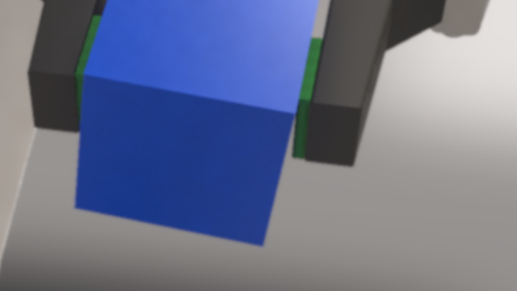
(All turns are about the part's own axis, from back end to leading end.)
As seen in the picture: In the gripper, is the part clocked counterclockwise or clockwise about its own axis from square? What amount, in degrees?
Clockwise, 6 degrees
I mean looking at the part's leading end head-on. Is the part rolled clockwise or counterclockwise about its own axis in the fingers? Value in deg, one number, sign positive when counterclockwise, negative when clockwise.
-6
